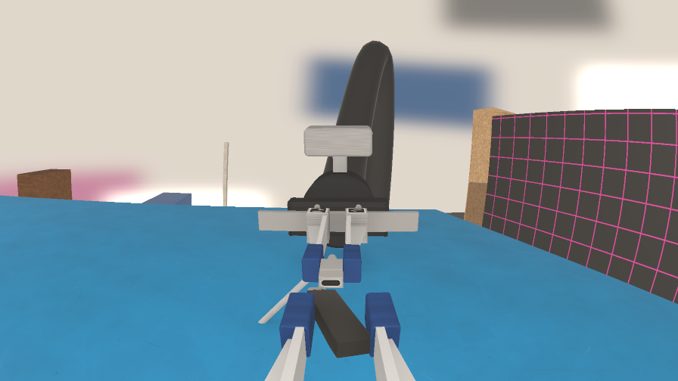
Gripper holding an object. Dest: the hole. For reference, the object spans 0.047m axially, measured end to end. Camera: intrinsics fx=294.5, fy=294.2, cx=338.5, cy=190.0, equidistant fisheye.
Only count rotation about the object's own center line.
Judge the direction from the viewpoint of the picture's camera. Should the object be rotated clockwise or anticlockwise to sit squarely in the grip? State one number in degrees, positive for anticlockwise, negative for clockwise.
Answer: 6
